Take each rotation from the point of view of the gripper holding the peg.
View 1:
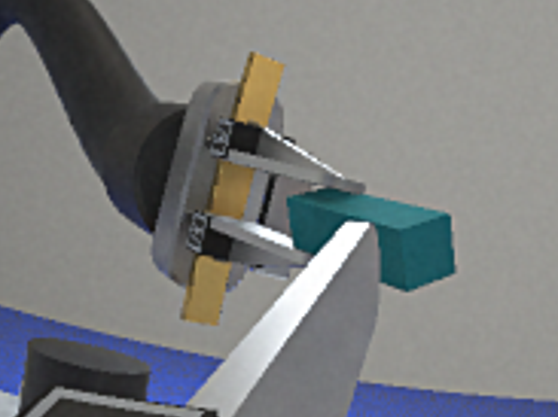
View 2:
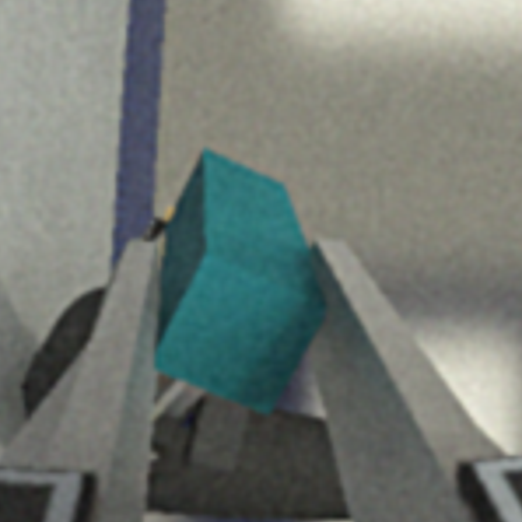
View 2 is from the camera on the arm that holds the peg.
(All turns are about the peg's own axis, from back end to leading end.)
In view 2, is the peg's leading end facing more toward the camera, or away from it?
Away

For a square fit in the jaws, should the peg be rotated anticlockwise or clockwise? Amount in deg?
Anticlockwise, 25 degrees

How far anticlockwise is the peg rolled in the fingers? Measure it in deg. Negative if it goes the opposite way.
-25
